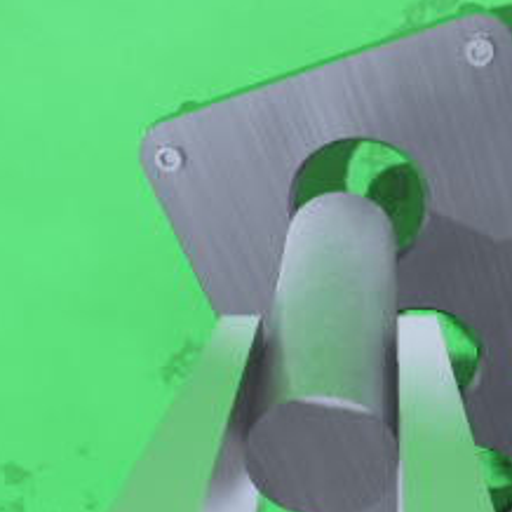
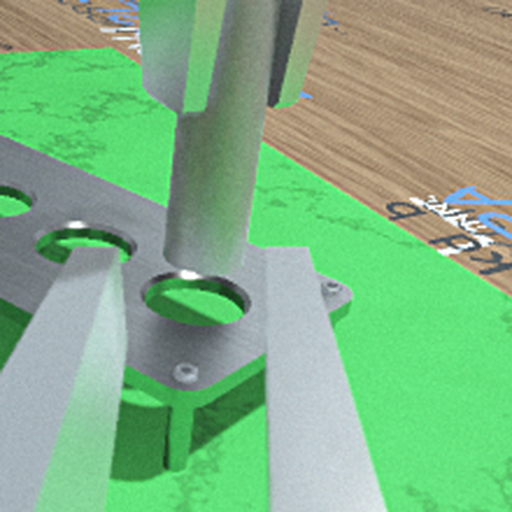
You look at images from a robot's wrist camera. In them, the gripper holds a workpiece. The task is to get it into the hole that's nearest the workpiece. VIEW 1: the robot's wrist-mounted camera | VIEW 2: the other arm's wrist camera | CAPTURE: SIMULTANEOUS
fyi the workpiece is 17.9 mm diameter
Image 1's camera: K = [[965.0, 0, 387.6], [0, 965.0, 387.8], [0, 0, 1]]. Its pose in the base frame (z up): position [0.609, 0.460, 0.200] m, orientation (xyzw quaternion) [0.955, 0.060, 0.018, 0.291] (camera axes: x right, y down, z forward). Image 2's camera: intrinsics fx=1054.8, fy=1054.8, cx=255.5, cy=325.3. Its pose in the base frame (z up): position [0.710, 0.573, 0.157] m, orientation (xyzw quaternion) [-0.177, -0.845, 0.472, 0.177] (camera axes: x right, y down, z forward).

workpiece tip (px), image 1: [341, 242]
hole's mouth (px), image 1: [359, 206]
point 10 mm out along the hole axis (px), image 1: [357, 231]
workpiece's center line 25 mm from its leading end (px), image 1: [334, 318]
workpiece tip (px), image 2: [203, 256]
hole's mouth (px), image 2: [195, 297]
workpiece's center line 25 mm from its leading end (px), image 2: [216, 148]
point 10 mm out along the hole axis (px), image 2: [200, 256]
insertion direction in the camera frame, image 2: [-0.13, 0.86, 0.49]
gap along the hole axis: 8.2 mm
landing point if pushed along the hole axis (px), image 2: [199, 289]
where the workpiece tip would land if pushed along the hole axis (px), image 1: [343, 222]

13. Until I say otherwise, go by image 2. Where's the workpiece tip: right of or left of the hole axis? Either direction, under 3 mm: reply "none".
none

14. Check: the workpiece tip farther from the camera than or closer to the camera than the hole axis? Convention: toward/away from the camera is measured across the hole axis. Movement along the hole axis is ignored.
farther

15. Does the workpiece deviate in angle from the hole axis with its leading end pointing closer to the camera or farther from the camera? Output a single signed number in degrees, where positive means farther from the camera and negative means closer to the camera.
0.0
